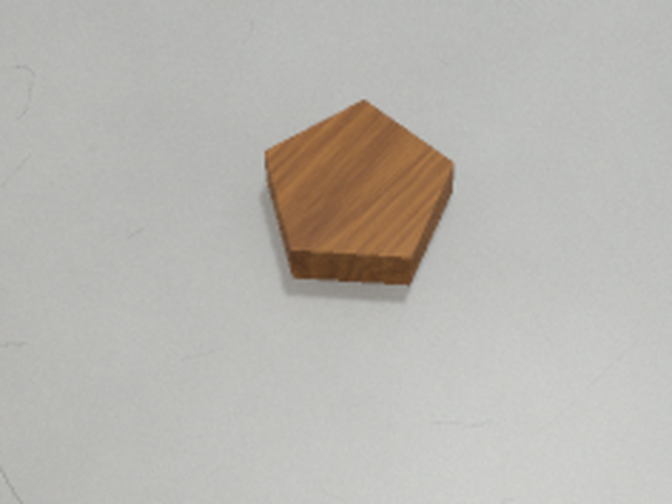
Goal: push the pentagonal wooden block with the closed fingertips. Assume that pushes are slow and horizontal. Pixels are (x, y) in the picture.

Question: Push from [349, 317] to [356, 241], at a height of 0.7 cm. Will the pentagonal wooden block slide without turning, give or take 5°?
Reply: Yes.
